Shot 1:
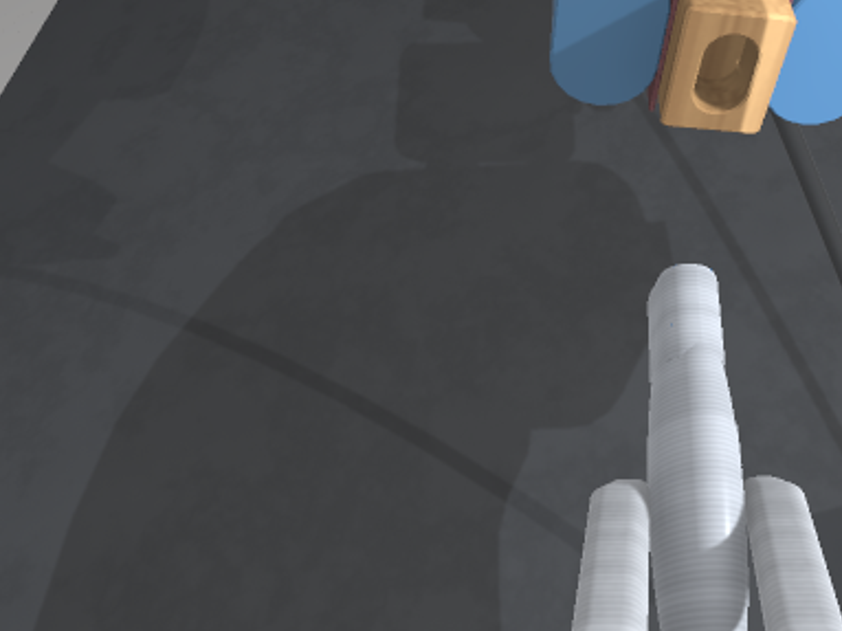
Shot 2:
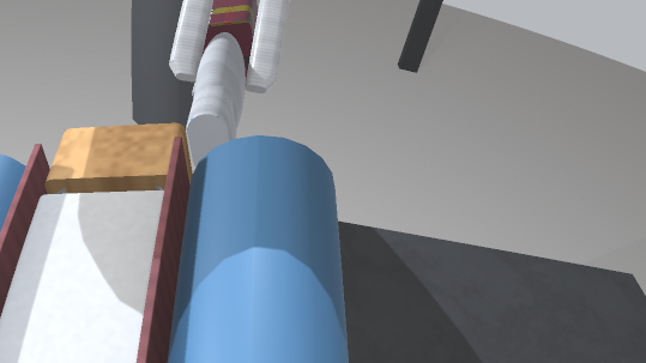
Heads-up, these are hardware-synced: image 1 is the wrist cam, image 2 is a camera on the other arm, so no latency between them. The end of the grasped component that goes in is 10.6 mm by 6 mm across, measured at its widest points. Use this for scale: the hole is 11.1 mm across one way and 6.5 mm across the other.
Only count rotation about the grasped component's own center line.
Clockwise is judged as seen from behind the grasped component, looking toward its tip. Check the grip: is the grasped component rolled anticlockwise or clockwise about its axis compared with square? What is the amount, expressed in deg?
17° clockwise
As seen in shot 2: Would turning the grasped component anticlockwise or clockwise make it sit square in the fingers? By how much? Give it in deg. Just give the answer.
17° clockwise
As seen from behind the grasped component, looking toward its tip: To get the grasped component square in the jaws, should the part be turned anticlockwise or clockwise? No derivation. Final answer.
Anticlockwise
